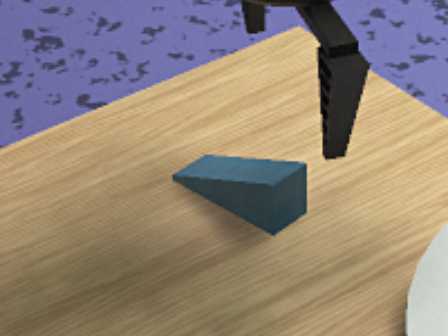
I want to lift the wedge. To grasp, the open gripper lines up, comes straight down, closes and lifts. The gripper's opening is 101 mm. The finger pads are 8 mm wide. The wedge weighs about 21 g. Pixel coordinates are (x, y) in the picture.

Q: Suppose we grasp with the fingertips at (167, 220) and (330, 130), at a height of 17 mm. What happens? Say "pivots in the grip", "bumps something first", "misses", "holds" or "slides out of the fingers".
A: holds
